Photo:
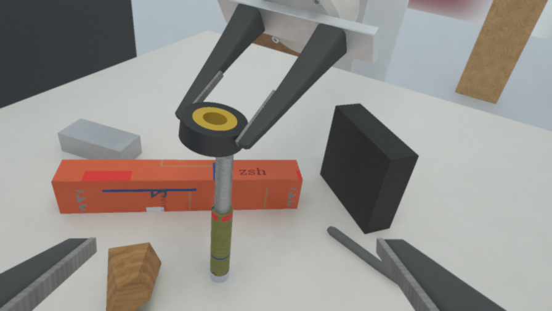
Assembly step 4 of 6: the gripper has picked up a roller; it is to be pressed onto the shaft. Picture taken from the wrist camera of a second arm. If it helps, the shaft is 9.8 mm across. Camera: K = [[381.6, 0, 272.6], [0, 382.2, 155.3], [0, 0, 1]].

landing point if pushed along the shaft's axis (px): x=211, y=162
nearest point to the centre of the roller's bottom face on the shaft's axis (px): x=225, y=130
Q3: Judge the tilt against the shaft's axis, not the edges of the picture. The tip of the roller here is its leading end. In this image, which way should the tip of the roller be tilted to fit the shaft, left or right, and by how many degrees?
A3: Right, 7 degrees
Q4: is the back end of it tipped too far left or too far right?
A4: right
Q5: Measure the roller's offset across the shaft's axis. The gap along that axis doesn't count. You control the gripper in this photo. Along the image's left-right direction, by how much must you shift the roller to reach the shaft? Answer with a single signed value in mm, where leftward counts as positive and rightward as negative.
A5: -7.0 mm
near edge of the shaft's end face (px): x=224, y=159
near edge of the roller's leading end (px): x=210, y=157
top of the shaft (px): x=224, y=154
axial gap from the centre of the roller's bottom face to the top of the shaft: 14.9 mm
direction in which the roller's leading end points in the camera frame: [-0.23, 0.80, 0.55]
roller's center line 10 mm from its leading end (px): x=214, y=121
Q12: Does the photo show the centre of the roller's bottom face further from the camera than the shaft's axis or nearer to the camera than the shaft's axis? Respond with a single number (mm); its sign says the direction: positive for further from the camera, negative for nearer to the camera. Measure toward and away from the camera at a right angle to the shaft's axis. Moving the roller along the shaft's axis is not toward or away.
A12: -8.0
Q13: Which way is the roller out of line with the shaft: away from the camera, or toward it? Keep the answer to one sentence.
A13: It is out of line toward the camera.
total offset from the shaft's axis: 10.7 mm
